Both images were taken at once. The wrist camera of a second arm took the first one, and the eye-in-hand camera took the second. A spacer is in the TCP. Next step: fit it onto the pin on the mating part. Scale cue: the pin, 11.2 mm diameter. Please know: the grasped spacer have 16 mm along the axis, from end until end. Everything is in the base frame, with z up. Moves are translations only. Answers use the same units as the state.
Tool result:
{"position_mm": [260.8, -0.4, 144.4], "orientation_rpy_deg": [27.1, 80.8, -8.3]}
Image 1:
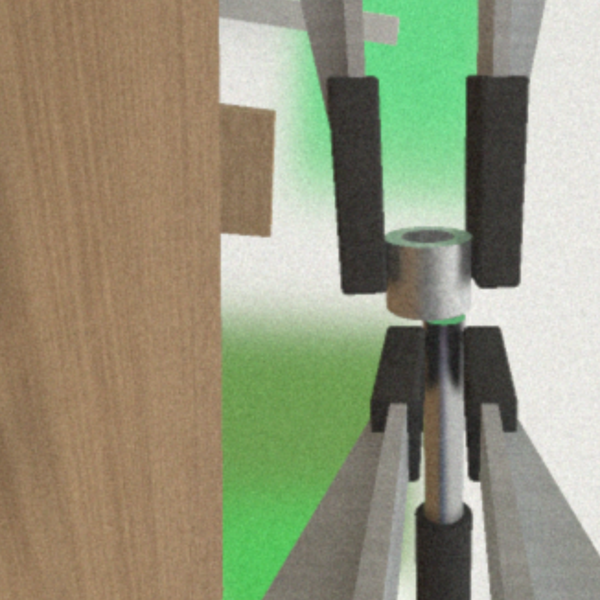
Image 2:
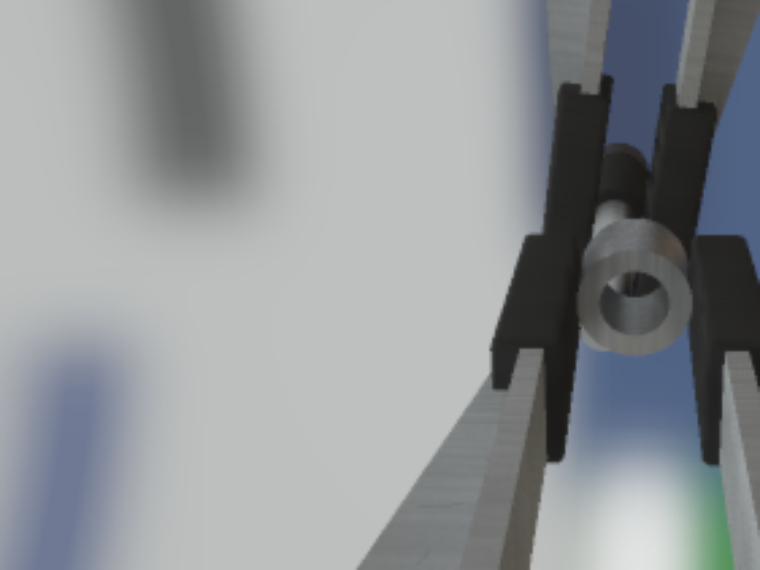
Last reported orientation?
[27.1, 80.8, -8.3]
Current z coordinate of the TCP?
144.4
